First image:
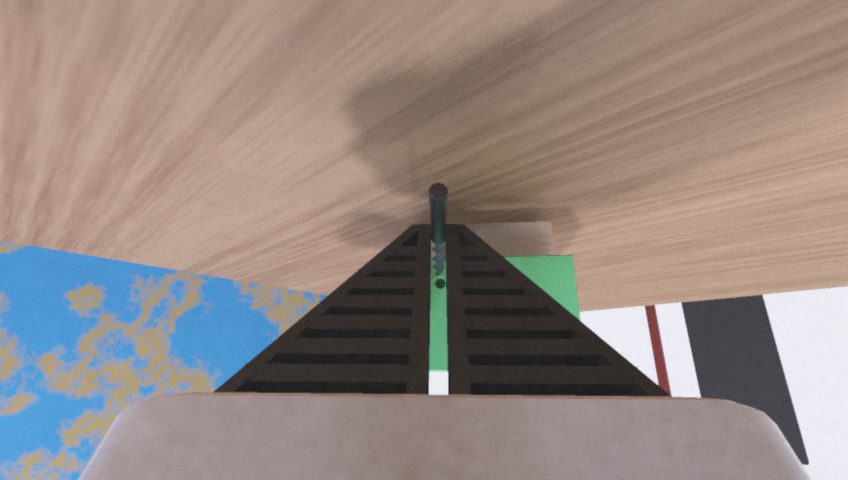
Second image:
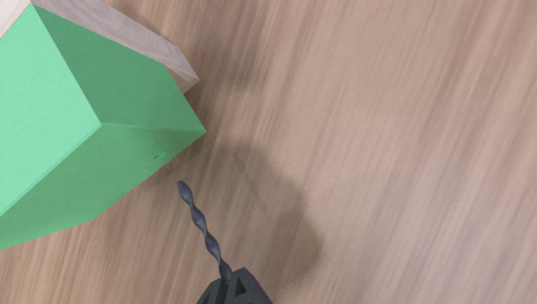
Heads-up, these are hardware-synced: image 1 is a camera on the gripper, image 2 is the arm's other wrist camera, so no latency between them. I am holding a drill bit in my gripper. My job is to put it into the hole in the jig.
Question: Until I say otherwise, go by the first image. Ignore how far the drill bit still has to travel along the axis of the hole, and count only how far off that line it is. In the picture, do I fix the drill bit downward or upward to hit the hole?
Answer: Fix it downward in the picture.

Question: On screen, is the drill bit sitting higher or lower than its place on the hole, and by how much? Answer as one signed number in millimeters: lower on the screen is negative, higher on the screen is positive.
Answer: +2.0 mm

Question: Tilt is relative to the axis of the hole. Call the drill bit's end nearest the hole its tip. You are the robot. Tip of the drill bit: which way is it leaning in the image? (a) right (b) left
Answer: b

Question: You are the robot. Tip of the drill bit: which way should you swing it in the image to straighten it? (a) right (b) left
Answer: a
